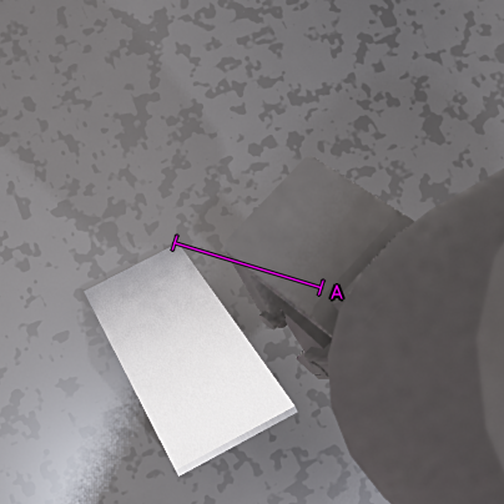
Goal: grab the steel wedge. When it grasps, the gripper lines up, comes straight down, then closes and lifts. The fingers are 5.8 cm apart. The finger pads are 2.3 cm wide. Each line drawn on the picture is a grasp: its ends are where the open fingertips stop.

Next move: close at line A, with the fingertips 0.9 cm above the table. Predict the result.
It slips out of the fingers as they lift.
